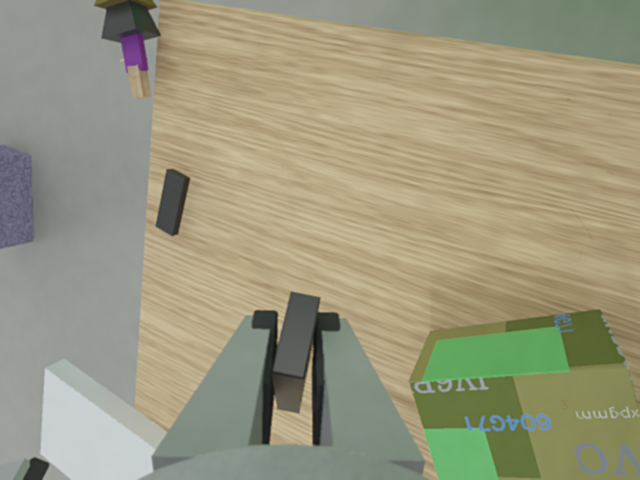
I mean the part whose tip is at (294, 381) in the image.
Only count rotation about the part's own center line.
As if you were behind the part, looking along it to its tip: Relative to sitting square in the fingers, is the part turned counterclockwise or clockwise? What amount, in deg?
10° clockwise
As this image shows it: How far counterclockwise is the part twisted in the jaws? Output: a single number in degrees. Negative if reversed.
-10
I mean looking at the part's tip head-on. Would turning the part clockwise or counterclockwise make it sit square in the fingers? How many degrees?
10° clockwise
